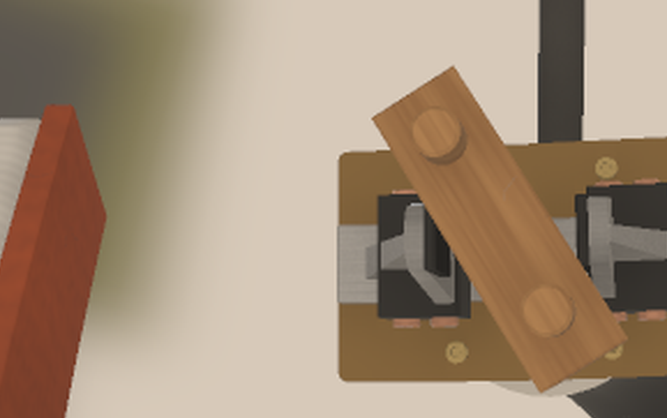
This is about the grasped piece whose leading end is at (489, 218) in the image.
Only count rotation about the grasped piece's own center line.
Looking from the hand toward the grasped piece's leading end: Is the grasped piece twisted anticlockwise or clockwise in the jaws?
clockwise
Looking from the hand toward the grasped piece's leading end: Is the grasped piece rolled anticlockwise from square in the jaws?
no
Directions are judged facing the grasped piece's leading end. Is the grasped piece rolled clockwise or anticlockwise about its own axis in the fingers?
anticlockwise
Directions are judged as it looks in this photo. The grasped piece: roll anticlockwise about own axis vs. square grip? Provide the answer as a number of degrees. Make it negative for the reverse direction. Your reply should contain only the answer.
+31
